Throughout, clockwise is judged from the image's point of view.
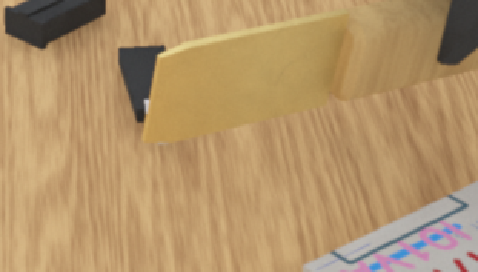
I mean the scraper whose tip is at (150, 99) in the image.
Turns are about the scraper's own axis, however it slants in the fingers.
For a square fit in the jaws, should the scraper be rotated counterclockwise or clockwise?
counterclockwise

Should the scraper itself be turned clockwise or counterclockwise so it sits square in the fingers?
counterclockwise
